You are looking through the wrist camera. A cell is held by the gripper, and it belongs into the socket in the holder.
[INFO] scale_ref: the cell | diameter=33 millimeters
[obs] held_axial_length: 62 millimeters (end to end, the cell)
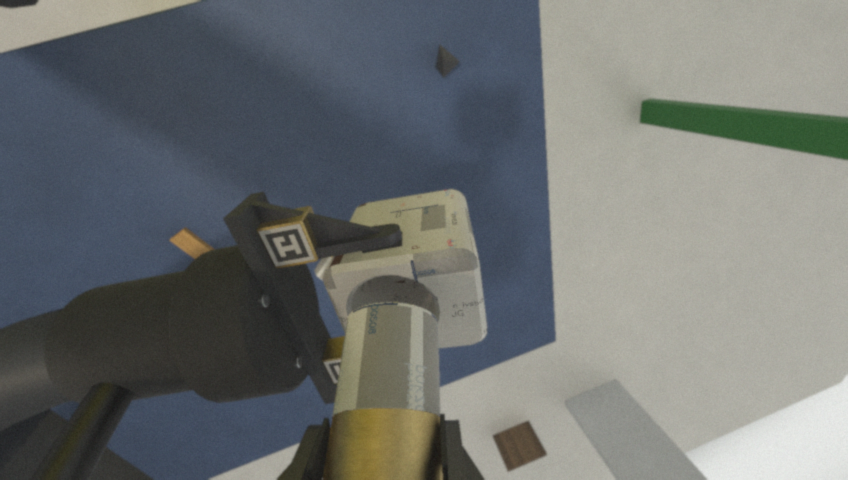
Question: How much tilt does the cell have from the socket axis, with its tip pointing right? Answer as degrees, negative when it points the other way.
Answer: -5

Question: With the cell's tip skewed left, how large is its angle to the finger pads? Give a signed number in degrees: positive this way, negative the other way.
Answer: -1

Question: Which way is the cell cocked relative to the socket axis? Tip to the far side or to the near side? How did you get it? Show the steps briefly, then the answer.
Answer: If it were straight, the cell would be seen about 45° from end-on
It's seen about 66° from end-on
Its rear end leans 66 - 45 = 21° to the far side, so its tip points to the near side
Answer: Near side

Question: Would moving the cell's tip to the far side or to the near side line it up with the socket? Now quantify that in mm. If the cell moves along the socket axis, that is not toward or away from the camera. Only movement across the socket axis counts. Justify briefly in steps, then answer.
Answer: Tip at (392, 322), socket at (393, 312)
Gap along the axis ≈ 7.6 mm
Pushed straight in, it lands at (395, 308)
Its miss has a component of 4.3 px to the near side
Scale that way ≈ 1.93 px/mm
Offset = 4.3 / 1.93 = 2.2 mm
Answer: 2.2 mm to the far side

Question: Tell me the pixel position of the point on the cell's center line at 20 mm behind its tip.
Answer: (389, 379)

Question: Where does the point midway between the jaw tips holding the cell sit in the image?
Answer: (385, 427)

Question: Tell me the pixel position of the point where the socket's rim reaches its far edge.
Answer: (388, 341)

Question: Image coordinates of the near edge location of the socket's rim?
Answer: (398, 278)

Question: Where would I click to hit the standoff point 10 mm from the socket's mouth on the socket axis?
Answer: (390, 331)

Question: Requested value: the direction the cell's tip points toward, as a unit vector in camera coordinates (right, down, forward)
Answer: [0.00, -0.79, 0.62]

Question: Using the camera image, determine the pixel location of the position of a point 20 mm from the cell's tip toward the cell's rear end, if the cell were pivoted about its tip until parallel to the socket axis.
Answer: (385, 368)
